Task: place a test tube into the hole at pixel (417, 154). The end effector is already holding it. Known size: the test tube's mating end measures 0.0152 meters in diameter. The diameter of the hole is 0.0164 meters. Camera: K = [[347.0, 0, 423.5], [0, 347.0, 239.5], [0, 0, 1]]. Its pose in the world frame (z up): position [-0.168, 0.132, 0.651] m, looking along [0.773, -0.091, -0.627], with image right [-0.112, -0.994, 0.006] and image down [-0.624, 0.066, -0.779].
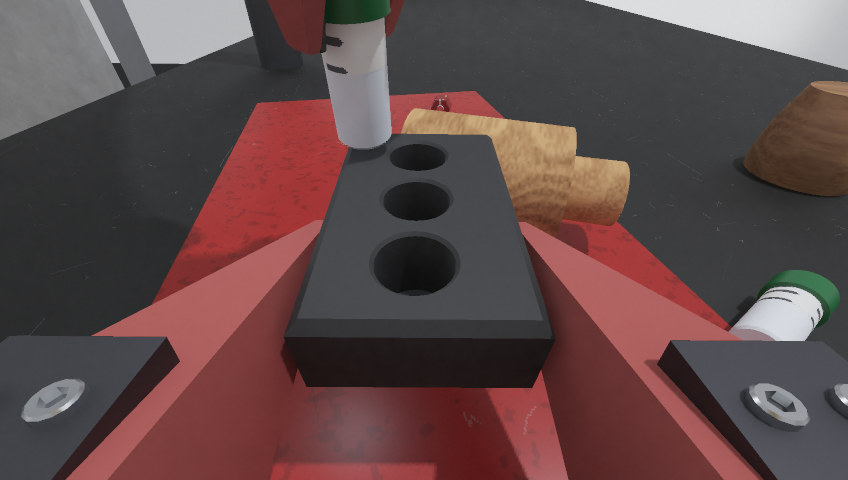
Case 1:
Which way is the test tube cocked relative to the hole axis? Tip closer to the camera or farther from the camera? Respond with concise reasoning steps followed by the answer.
If it were straight, the test tube would be seen about 65° from end-on
It's seen about 59° from end-on
Its rear end leans 65 - 59 = 6° closer to the camera, so its tip points farther from the camera
So: farther
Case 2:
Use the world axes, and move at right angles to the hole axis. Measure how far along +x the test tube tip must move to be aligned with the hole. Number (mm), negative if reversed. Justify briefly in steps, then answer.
Move right ≈ 14.7 mm, along [-0.02, -1.00, 0.00]
Move farther from the camera ≈ -4.8 mm, along [1.00, -0.02, 0.05]
x: 14.7 × -0.02 + -4.8 × 1.0 = -5.1 mm
So: -5.1
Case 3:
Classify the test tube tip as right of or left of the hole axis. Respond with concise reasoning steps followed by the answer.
Tip at (365, 136), hole at (417, 154)
Gap along the axis ≈ 3.9 mm
Pushed straight in, it lands at (366, 148)
Its miss has a component of 50.7 px left
Scale that way ≈ 3.44 px/mm
Offset = 50.7 / 3.44 = 14.7 mm
So: left
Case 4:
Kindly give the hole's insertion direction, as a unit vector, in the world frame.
[0.05, 0.00, -1.00]
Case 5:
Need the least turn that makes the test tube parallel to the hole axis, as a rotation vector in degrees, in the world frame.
[1, 6, 0]
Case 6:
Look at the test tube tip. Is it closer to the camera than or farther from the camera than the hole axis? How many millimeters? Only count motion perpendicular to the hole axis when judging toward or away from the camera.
farther, 4.8 mm
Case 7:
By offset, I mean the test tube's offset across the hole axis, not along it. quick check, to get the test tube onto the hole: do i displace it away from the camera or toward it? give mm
toward the camera, 4.8 mm
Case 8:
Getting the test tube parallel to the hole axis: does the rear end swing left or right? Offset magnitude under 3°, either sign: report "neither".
neither
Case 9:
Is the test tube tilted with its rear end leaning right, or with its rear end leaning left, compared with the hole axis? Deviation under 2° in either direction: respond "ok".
ok
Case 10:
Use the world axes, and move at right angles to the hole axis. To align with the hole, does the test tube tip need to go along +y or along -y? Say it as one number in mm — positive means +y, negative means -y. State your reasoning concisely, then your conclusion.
Move right ≈ 14.7 mm, along [-0.02, -1.00, 0.00]
Move farther from the camera ≈ -4.8 mm, along [1.00, -0.02, 0.05]
y: 14.7 × -1.0 + -4.8 × -0.02 = -14.6 mm
So: -14.6
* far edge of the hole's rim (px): (415, 141)
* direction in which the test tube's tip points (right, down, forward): [-0.01, 0.66, 0.75]
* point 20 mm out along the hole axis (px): (417, 82)
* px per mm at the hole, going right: 3.5
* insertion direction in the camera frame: [-0.01, 0.74, 0.67]
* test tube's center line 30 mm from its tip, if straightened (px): (352, 13)
